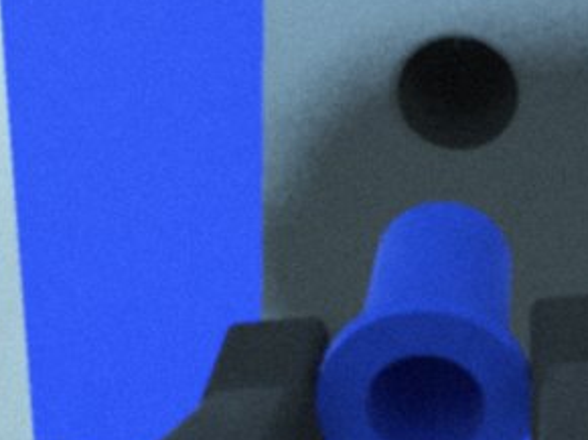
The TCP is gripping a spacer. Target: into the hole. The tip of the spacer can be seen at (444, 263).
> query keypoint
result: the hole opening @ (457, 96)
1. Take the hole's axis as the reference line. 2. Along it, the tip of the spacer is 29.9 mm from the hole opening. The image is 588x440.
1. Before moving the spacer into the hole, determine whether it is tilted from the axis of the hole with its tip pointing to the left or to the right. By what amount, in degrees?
1° right
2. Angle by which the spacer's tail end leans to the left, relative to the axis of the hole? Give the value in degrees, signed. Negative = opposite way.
1
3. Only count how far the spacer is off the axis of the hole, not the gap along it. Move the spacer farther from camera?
No
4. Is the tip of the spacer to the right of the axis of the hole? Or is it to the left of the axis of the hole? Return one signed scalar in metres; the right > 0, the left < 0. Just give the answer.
0.001
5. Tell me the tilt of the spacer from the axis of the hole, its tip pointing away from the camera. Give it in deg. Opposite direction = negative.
1
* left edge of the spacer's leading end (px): (377, 255)
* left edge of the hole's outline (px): (396, 89)
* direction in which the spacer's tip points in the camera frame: [-0.03, -0.43, 0.90]
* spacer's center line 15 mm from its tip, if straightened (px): (434, 356)
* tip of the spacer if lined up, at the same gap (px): (442, 226)
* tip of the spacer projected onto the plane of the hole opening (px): (459, 128)
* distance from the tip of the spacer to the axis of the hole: 0.003 m
